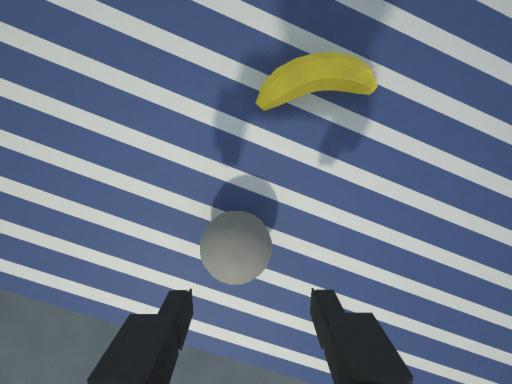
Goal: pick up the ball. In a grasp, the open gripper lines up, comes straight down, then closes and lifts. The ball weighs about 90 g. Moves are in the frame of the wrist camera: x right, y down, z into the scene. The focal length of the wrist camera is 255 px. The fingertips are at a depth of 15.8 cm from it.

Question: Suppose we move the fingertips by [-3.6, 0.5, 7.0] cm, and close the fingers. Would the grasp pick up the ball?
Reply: No.

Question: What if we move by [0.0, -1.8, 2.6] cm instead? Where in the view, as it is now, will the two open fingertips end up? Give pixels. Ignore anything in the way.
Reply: [201, 260] and [302, 260]

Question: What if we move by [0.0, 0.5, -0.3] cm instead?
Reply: [191, 311] and [311, 311]

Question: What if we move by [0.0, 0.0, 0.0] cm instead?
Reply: [192, 300] and [310, 300]

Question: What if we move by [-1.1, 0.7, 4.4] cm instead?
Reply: [192, 286] and [284, 286]
